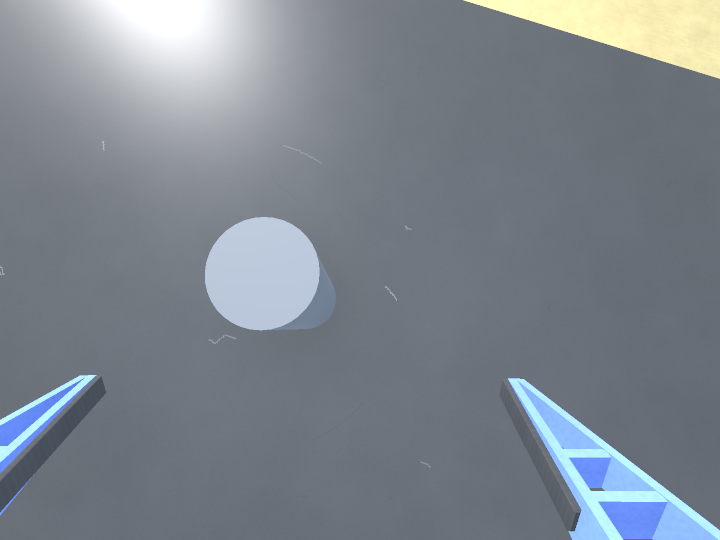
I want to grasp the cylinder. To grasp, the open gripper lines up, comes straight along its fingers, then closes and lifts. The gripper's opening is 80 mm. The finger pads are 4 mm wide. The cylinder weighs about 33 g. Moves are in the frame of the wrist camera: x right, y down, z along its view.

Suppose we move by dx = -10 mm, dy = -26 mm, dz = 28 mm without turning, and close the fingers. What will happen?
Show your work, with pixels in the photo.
Open fingertips: [133, 257] and [428, 260]
Their height above the table: 57 mm
Way in: clear.
The fingers overlap it by 27 mm from their tips.
Width at the pads: 24 mm
Once gripped, the pads press on it head-on.
Weight: about 33 g
Center of mass: [291, 289]
The pads can hold that.
Answer: It's held firmly, and lifts cleanly.
